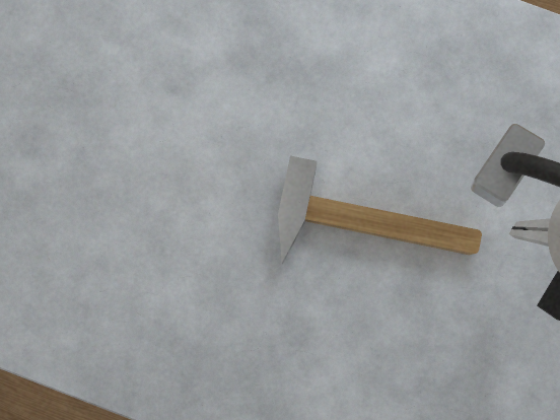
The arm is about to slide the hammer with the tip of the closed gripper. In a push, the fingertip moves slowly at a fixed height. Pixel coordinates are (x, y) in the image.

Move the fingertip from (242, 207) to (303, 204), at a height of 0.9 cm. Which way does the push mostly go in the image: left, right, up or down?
right

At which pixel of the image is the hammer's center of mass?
(304, 204)

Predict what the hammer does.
It slides along with almost no turn.
